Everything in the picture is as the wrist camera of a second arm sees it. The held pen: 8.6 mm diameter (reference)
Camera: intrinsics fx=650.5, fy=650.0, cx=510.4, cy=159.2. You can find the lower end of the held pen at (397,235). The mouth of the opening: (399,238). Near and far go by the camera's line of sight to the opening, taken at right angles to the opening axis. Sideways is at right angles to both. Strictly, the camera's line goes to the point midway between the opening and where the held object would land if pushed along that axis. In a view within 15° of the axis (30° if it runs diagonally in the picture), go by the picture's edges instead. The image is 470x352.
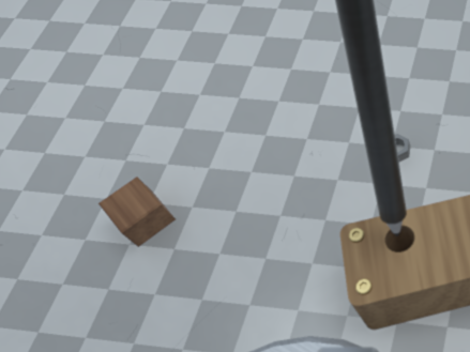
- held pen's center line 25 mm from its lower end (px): (388,185)
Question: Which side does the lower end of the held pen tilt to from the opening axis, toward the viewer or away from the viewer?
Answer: toward
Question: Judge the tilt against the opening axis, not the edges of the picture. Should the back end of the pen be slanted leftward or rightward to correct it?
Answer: It should be slanted leftward.
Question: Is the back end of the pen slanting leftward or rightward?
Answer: It slants rightward.
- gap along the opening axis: 0.003 m
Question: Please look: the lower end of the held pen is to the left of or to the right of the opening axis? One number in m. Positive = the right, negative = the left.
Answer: 0.000
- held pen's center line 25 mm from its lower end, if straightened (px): (381,198)
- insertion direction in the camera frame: [0.03, 0.53, 0.85]
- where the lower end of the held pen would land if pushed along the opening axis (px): (398,238)
